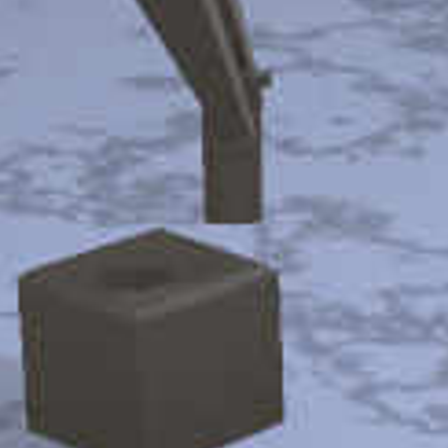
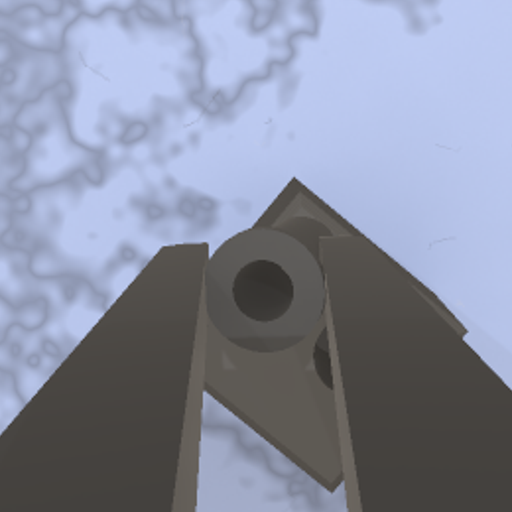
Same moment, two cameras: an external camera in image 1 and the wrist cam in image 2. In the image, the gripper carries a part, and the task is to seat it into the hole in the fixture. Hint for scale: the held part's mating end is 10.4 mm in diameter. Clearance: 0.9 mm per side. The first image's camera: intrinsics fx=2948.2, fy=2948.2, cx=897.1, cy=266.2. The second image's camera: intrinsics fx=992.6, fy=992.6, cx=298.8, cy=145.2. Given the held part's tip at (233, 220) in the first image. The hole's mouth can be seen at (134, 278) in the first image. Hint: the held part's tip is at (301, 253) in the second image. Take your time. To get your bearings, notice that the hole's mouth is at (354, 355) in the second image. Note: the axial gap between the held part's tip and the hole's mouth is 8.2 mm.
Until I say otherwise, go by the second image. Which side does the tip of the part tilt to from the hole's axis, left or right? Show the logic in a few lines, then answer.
Tip at (301, 253)
20 mm back along its center line: (273, 280)
If it were straight, that would be at (307, 279)
The difference has a component of 33.9 px left
At about 8.4 px/mm, that's 33.9 / 8.4 = 4.0 mm
Its back end leans asin(4.0 / 20) = 12° that way, so its tip points right
=> right
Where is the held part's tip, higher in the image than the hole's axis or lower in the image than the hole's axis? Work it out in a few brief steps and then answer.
Tip at (301, 253), hole at (354, 355)
Gap along the axis ≈ 8.2 mm
Pushed straight in, it lands at (299, 245)
Its miss has a component of 110.9 px up in the image
Scale that way ≈ 6.72 px/mm
Offset = 110.9 / 6.72 = 16.5 mm
=> higher
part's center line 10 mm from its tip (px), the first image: (232, 165)
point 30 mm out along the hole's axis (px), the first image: (126, 117)
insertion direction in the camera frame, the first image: [-0.04, 0.93, 0.35]
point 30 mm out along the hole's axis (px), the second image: (377, 420)
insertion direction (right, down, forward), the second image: [-0.04, -0.04, 1.00]
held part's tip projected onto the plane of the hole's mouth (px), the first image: (235, 263)
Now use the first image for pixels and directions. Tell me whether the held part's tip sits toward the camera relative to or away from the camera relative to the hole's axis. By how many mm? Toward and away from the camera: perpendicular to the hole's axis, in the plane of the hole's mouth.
away, 5.3 mm
